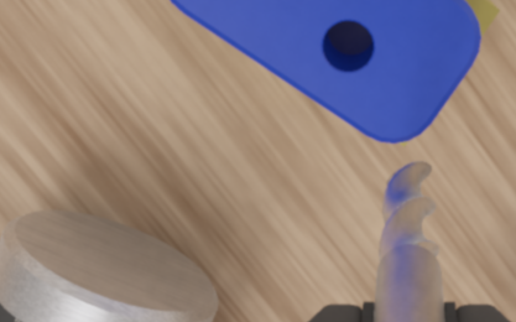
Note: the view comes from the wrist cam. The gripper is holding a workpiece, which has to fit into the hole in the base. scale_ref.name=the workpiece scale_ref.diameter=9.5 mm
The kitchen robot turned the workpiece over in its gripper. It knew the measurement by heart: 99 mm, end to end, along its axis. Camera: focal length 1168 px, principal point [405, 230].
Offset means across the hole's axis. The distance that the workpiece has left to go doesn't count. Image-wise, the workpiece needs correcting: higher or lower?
Higher

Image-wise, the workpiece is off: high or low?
Low

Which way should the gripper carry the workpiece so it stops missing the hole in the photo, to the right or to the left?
It should carry it to the left.

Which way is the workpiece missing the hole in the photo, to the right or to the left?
It's missing it to the right.

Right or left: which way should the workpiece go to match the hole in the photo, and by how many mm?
Left, 12 mm
